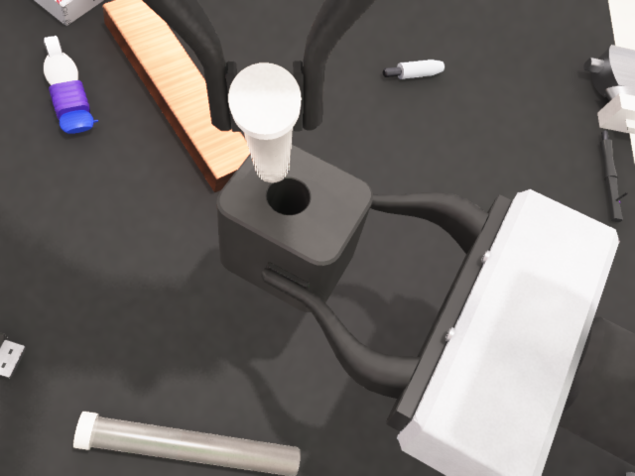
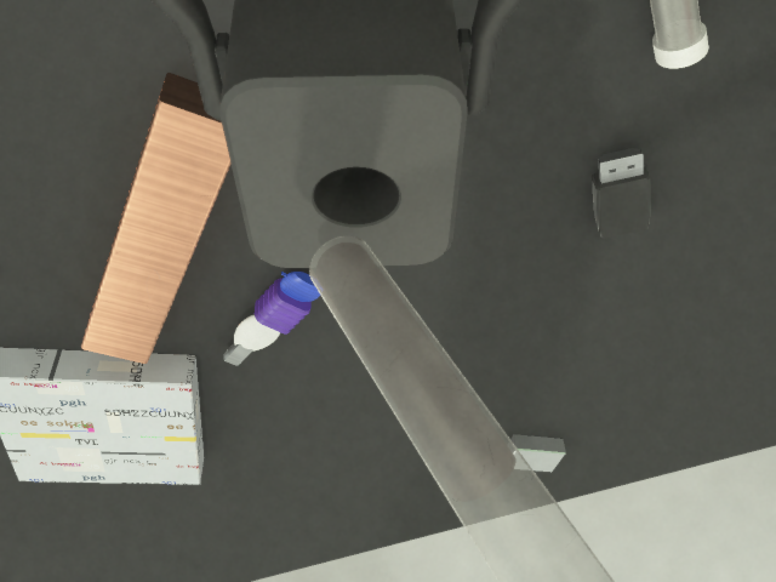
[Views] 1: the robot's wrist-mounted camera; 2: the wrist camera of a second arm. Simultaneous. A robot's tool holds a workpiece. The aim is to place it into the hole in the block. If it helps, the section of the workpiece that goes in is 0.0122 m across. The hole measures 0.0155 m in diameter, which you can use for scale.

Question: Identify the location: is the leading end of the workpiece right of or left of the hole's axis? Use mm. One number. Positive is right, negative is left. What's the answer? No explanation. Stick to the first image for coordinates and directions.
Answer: -6.8

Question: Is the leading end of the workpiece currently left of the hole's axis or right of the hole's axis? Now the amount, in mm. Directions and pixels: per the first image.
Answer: Left, 6.8 mm

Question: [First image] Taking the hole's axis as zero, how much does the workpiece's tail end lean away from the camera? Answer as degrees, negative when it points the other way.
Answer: -27

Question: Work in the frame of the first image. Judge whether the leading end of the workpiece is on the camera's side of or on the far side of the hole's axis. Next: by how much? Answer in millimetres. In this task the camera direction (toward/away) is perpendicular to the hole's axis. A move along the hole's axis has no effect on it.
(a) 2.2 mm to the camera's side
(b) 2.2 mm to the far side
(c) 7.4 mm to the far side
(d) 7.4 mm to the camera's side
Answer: c

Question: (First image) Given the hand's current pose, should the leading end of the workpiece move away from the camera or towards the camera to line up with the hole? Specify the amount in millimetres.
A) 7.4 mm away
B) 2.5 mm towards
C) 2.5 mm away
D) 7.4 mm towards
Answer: D

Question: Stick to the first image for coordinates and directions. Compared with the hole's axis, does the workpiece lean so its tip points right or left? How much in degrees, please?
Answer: Right, 1°

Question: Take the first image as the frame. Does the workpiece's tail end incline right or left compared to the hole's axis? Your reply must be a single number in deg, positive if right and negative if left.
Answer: -1
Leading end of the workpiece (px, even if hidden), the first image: (272, 165)
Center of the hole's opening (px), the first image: (288, 195)
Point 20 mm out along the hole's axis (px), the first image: (292, 163)
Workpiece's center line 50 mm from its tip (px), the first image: (269, 138)
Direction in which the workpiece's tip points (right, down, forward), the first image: [-0.06, 0.04, 1.00]
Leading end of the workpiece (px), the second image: (338, 260)
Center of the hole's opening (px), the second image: (356, 198)
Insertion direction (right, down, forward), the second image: [-0.03, -0.81, 0.58]
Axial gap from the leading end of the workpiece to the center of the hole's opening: 6.8 mm
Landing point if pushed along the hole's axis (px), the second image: (338, 231)
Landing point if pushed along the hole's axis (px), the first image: (271, 176)

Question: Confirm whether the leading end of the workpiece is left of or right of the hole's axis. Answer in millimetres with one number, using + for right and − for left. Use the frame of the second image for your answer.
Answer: -3.4

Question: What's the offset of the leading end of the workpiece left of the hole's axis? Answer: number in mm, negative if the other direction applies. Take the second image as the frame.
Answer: 3.4

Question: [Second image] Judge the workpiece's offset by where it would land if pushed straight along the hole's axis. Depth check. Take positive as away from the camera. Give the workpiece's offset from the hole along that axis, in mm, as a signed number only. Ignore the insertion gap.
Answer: +9.4

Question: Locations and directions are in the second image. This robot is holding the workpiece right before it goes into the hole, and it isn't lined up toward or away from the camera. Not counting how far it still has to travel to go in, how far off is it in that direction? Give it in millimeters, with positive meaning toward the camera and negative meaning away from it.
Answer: -9.4 mm

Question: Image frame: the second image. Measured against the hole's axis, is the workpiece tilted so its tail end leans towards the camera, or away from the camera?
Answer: Towards

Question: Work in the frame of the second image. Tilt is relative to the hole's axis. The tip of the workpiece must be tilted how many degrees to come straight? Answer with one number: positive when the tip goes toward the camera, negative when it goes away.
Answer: +12°
